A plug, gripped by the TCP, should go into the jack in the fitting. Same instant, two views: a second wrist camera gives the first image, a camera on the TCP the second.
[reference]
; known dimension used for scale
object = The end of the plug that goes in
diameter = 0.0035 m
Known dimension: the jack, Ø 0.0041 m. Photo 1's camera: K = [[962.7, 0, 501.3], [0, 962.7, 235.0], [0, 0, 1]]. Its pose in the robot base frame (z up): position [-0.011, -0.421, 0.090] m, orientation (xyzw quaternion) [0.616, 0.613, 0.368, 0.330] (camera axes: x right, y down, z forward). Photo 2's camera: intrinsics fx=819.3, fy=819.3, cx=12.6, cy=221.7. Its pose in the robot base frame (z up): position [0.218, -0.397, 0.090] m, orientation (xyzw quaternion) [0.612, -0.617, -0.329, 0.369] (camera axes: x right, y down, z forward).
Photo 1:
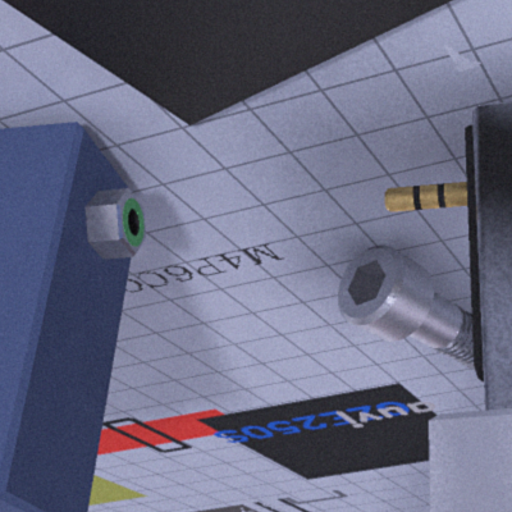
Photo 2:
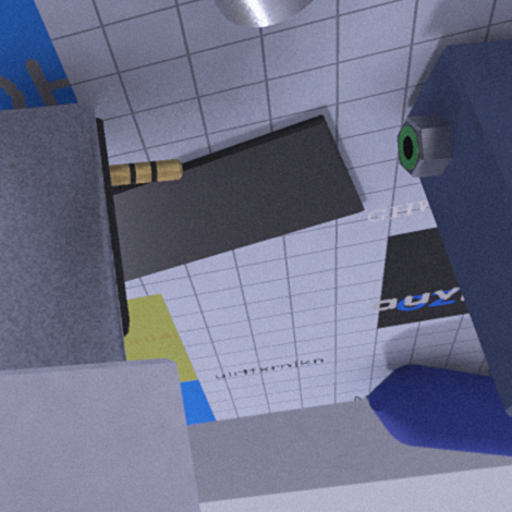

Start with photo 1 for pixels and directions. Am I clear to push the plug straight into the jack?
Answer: Yes. It's lined up and straight, so slide it straight in.
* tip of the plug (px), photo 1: (385, 200)
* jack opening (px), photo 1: (133, 222)
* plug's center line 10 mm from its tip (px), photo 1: (454, 194)
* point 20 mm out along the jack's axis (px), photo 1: (268, 210)
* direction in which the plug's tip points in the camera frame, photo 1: [-1.00, 0.08, 0.05]
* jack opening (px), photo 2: (408, 147)
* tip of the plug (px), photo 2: (181, 168)
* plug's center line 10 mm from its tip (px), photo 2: (121, 174)
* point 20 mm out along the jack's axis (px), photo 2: (285, 158)
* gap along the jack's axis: 37.3 mm
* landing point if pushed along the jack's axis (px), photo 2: (407, 148)
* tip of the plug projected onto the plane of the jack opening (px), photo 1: (133, 222)
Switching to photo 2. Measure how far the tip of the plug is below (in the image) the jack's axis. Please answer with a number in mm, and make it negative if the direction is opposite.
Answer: +0.1
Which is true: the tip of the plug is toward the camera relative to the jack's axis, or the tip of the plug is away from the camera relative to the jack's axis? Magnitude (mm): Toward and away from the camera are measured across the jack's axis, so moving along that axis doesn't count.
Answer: away, 0.1 mm
